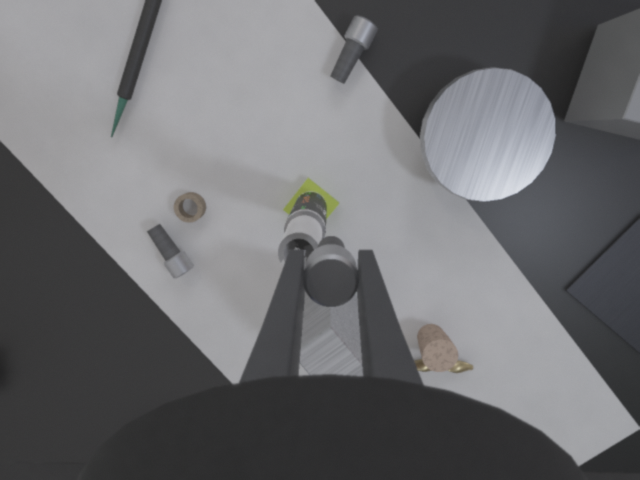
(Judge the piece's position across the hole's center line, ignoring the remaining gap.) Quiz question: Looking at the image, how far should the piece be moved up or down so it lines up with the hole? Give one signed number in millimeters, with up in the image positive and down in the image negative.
-5.9 mm
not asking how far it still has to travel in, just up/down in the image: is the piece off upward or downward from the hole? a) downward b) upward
b
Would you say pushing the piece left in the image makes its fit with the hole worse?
No
